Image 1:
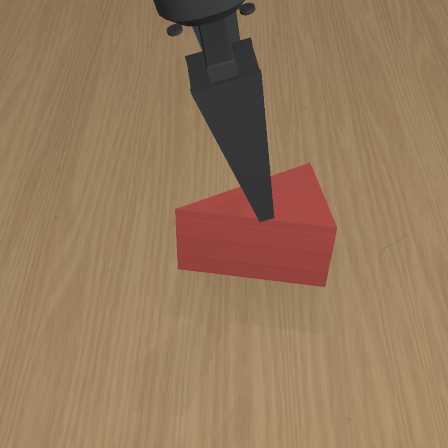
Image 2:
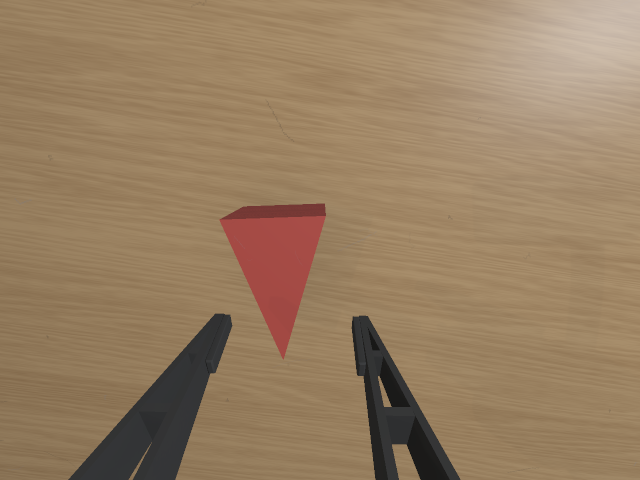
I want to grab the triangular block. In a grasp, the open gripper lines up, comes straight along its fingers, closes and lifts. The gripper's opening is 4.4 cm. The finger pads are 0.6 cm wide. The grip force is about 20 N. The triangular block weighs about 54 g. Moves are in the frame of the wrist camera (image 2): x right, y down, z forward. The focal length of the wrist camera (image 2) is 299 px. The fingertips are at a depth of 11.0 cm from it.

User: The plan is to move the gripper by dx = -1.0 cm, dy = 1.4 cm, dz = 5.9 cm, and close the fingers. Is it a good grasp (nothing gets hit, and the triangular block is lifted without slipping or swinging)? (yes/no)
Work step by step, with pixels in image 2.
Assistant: Open fingertips: [244, 317] and [322, 318]
Their height above the table: 1.0 cm
Way in: clear.
The fingers overlap it by 3.0 cm from their tips.
Width at the pads: 0.4 cm
Once gripped, the pads press on it about 20° from head-on.
Weight: about 54 g
Center of mass: [282, 255]
The pads can hold that.
Answer: yes

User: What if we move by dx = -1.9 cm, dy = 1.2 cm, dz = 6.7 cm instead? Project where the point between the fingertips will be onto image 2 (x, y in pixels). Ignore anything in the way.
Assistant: [269, 310]

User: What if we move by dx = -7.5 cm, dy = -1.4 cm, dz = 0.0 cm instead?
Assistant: [87, 282]

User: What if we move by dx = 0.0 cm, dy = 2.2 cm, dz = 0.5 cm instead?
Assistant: [293, 375]

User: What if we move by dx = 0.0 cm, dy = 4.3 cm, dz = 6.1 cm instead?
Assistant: [301, 366]

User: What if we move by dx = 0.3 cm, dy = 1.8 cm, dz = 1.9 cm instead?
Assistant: [302, 350]

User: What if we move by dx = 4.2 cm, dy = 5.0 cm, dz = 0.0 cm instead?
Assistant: [407, 457]
